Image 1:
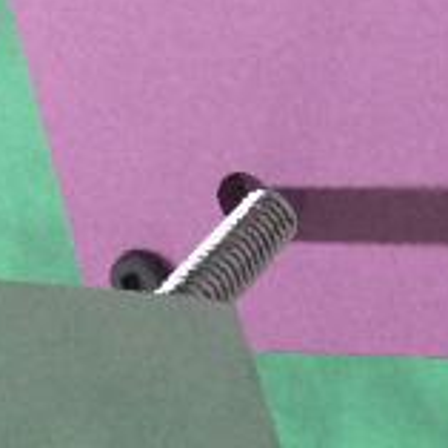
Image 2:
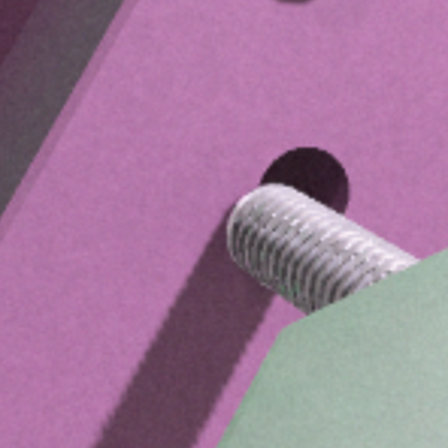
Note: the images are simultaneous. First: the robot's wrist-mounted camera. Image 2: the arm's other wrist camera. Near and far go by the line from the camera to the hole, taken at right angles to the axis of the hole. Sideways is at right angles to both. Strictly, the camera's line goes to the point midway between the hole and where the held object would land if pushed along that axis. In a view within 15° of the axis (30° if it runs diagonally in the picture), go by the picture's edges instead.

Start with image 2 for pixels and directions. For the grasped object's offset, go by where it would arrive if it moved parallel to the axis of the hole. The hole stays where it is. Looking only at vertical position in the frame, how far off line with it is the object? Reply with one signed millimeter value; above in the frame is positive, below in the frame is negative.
-1.9 mm
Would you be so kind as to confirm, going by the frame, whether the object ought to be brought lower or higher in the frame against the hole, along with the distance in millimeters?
Higher, 1.9 mm
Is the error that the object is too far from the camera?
No
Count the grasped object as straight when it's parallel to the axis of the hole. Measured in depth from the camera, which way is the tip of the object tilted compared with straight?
Toward the camera
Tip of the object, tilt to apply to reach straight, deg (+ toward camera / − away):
-3°
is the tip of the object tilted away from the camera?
no
